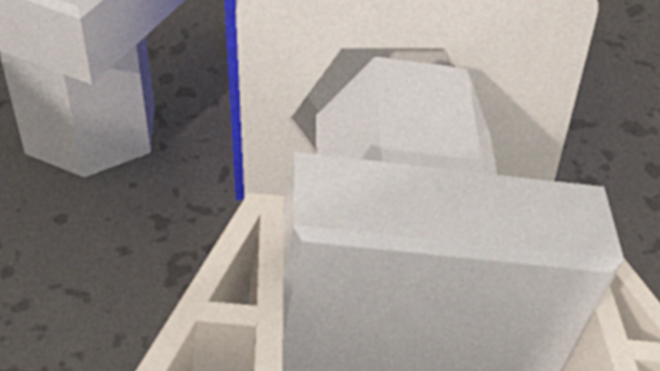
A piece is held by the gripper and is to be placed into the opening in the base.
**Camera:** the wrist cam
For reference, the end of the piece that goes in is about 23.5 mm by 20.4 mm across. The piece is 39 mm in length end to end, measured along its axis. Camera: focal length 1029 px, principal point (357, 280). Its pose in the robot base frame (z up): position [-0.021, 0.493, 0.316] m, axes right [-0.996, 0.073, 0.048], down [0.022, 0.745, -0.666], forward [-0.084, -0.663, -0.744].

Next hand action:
Tilt the piece's back end 2.5° to the right, pivoting on its tip. Twist it 7.3° anticlockwise, as seen from its back end. Move the piece 2.2 mm to the left and 0.8 mm away from the viewer. Then push it straight in.
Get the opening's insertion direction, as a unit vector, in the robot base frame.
[0.00, -1.00, 0.00]
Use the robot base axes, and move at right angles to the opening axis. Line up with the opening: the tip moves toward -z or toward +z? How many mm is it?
-z, 1.2 mm
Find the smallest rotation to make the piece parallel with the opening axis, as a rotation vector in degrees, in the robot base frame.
[0, 0, 3]
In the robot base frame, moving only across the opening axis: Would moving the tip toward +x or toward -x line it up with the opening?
+x
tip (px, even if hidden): (404, 120)
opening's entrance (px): (386, 119)
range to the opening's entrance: 14.1 cm
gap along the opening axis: 1.9 mm
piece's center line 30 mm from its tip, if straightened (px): (431, 290)
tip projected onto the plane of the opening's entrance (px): (402, 111)
